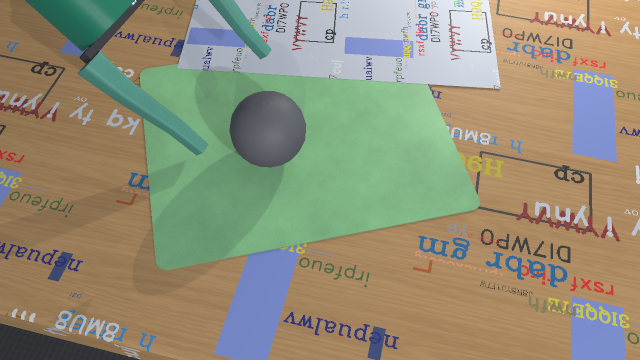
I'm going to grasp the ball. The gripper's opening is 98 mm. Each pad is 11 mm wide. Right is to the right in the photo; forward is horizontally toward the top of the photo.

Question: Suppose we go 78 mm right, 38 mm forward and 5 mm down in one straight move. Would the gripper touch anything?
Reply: Yes
